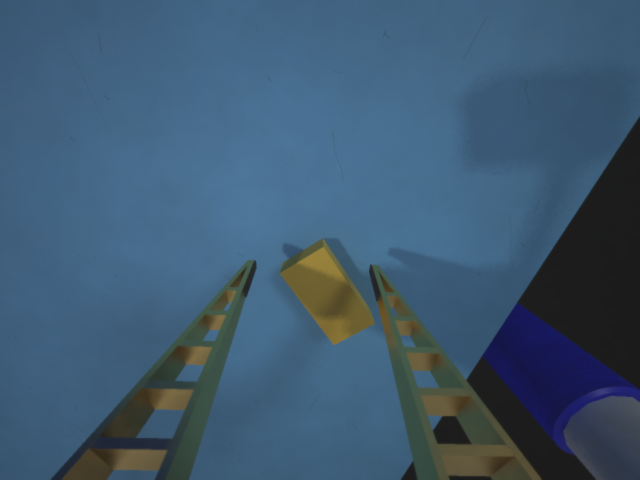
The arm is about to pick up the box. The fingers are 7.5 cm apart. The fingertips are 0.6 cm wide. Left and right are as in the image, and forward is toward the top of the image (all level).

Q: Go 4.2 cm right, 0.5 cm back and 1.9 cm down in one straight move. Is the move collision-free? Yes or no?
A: No
